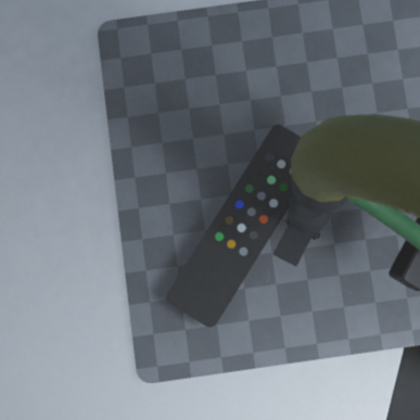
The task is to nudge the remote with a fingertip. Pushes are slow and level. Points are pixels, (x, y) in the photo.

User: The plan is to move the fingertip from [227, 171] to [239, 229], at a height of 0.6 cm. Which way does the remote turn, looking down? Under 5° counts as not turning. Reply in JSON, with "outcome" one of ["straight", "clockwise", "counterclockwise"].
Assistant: {"outcome": "straight"}
